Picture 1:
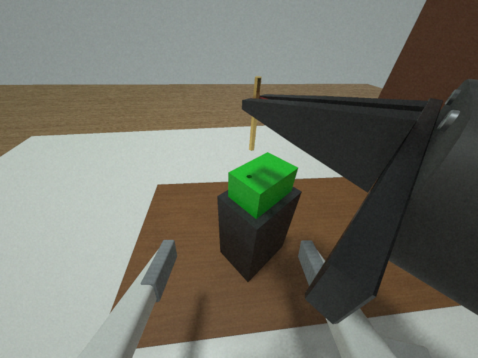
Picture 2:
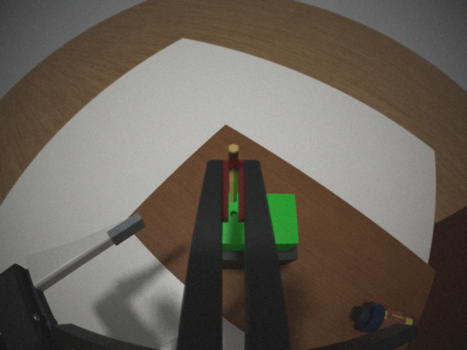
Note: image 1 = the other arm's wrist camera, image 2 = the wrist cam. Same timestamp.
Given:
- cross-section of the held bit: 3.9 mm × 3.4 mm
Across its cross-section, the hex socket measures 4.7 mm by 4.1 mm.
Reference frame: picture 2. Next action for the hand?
It's lined up and straight, so push it straight in.

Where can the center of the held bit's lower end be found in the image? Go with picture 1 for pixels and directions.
(251, 149)

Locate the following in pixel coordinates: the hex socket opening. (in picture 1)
(249, 176)

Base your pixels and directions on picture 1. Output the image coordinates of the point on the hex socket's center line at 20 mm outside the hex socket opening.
(251, 153)

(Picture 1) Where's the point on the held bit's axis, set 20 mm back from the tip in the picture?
(254, 120)

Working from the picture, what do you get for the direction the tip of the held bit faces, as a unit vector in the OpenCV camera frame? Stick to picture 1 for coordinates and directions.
[-0.04, 0.78, 0.63]

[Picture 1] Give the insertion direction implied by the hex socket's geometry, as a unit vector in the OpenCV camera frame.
[-0.04, 0.78, 0.63]

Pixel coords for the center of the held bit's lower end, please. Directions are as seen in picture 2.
(233, 199)

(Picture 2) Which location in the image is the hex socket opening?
(233, 214)

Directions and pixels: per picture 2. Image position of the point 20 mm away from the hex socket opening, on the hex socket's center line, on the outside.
(233, 201)

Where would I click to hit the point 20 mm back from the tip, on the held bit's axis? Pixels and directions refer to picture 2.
(233, 181)

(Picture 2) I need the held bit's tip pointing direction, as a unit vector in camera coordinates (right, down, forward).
[0.00, 0.49, 0.87]

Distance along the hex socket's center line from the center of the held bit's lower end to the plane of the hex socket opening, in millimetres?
23 mm

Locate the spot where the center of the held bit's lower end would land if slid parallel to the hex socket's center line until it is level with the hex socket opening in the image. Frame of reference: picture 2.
(233, 214)

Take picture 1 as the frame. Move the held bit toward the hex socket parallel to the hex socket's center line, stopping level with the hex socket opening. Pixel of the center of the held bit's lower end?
(249, 176)

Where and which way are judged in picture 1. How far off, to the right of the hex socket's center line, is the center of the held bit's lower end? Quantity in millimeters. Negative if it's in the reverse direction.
0
